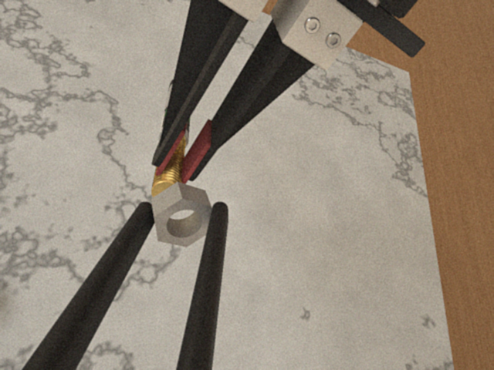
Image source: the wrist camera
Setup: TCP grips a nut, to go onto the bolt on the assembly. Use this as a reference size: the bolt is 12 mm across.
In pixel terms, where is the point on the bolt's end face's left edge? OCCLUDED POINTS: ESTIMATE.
[151, 191]
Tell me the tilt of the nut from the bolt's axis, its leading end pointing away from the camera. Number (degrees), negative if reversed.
3
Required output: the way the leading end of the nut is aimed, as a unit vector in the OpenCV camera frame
[-0.31, -0.56, 0.77]
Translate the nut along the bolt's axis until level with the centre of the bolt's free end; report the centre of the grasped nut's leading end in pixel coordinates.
[181, 188]
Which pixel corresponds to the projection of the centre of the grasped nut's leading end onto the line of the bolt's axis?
[163, 211]
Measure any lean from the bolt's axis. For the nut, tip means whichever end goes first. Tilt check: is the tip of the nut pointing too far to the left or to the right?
left
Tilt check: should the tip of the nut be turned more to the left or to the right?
right
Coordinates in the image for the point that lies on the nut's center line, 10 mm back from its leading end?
[184, 223]
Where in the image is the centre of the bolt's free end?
[166, 193]
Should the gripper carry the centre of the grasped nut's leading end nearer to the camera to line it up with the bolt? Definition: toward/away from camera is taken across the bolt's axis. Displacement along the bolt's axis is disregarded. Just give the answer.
No
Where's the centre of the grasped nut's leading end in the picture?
[179, 206]
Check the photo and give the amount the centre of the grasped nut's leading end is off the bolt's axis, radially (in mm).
6.4 mm
